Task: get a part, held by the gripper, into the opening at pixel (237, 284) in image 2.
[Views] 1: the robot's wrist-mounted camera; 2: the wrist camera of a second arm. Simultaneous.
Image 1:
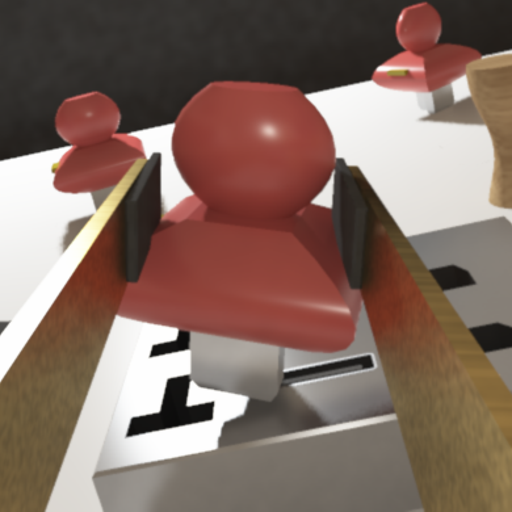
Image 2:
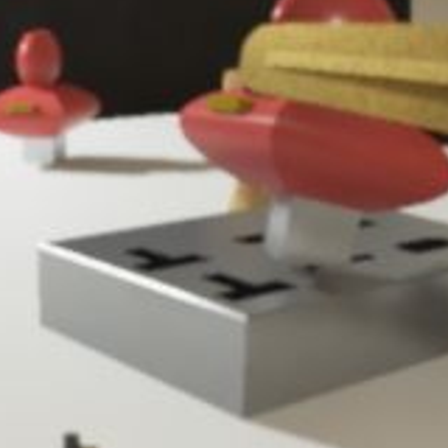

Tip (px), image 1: [244, 373]
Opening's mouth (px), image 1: [174, 400]
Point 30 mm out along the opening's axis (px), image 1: [138, 280]
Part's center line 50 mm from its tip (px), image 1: [251, 155]
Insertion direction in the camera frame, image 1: [0.23, 0.95, 0.23]
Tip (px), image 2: [292, 259]
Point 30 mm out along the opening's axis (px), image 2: [240, 148]
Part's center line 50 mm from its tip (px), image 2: [336, 45]
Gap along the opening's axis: 3.2 mm
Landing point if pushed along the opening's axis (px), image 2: [292, 272]
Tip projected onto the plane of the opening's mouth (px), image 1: [247, 386]
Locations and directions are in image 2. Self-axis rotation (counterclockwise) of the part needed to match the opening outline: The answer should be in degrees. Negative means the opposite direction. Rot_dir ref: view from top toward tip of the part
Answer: 14
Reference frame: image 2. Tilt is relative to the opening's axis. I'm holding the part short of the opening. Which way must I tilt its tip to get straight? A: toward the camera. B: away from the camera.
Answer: B
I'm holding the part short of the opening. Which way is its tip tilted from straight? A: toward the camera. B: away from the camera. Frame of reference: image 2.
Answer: A
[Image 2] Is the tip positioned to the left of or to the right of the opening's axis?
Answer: Right
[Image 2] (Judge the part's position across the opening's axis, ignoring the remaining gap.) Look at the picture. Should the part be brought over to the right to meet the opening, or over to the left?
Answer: left
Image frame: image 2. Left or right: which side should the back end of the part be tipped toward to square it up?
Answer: Left
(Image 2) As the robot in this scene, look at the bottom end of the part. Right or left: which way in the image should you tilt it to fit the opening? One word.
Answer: right
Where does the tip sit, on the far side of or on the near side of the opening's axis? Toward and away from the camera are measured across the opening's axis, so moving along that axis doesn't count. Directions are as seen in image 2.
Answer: Far side
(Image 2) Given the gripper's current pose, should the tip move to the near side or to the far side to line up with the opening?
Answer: Near side
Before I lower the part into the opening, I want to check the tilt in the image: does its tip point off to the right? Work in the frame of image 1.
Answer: No
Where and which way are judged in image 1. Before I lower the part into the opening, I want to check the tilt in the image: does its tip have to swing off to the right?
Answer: Yes
